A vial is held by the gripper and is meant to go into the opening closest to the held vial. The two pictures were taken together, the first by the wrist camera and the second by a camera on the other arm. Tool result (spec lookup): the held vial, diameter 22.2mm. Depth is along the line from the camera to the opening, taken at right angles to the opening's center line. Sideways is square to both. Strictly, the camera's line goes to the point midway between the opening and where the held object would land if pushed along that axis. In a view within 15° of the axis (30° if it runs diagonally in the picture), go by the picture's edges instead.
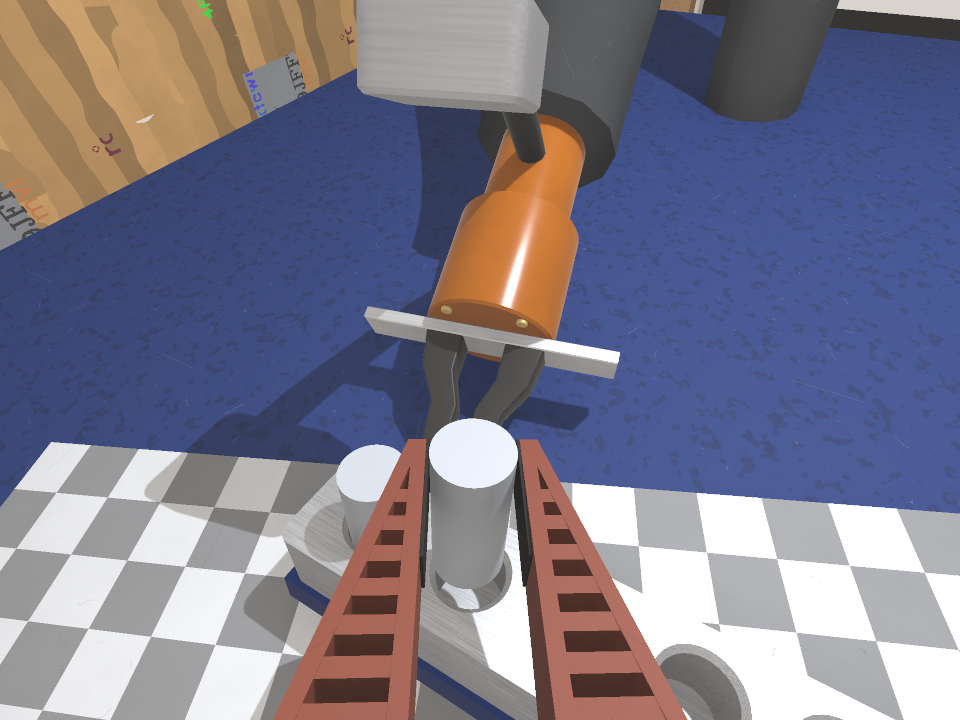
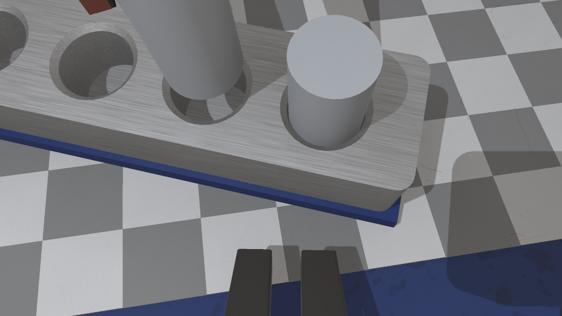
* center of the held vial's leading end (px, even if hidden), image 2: (204, 65)
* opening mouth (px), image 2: (207, 82)
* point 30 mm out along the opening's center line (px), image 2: (183, 21)
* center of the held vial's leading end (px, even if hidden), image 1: (467, 555)
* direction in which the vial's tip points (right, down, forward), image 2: [0.05, 0.30, 0.95]
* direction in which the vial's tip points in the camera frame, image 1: [-0.04, 0.76, 0.65]
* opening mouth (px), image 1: (470, 570)
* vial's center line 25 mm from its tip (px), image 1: (470, 509)

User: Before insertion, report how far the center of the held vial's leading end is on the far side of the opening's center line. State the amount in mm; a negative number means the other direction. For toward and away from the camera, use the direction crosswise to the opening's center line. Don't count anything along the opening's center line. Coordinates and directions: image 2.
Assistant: 0

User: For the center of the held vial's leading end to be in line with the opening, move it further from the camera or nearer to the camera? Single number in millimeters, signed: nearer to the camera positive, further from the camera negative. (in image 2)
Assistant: 0
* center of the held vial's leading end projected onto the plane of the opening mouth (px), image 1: (467, 570)
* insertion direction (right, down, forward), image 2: [0.03, 0.31, 0.95]
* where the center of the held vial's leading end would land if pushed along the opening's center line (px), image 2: (210, 81)
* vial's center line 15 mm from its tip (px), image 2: (191, 34)
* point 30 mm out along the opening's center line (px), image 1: (471, 518)
